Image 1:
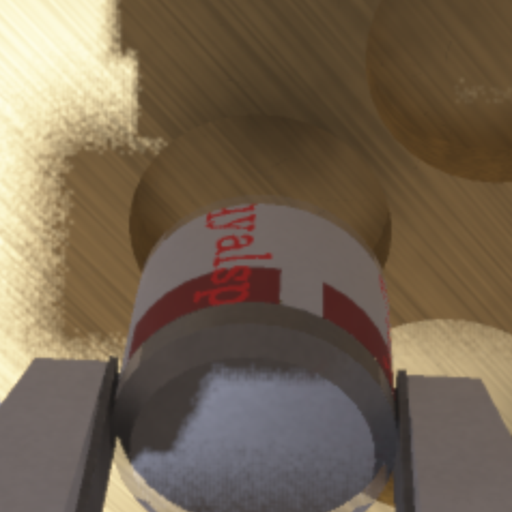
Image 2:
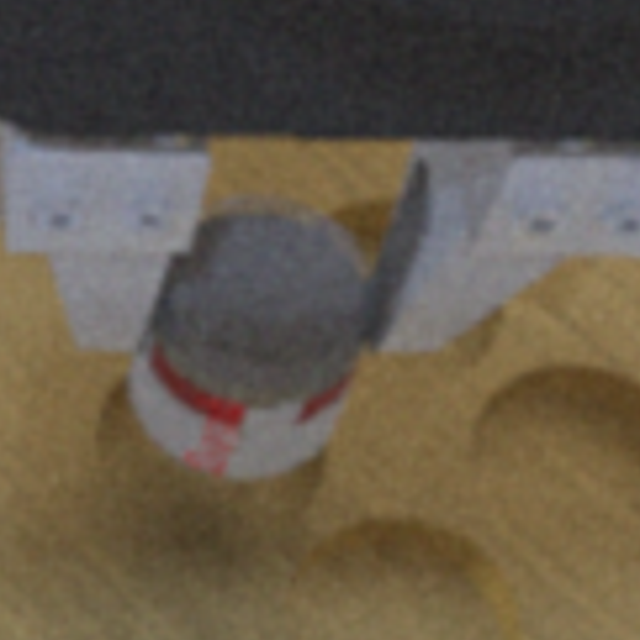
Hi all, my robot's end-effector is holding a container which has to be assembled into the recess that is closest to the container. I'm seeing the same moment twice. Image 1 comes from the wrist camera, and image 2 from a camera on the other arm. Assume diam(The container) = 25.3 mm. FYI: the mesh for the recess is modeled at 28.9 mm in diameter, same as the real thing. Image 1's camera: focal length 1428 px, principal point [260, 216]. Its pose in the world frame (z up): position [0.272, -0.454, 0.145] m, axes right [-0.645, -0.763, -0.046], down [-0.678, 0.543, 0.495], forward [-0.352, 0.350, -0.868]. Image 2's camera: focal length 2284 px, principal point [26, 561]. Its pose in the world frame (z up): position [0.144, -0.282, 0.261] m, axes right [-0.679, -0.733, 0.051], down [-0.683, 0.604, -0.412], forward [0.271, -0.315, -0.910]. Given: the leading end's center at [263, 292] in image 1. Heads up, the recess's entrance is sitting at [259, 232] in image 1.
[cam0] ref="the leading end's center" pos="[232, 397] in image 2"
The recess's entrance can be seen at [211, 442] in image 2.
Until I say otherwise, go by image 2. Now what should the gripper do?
It's lined up and straight, so push it straight in.
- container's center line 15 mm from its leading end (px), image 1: [257, 378]
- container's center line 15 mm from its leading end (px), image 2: [250, 334]
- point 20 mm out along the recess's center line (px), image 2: [233, 364]
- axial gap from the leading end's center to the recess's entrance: 12 mm
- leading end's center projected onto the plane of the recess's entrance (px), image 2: [219, 443]
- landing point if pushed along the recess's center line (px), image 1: [268, 233]
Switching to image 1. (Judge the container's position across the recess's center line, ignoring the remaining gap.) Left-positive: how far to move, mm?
1 mm
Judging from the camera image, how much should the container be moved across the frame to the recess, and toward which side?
1 mm toward the left
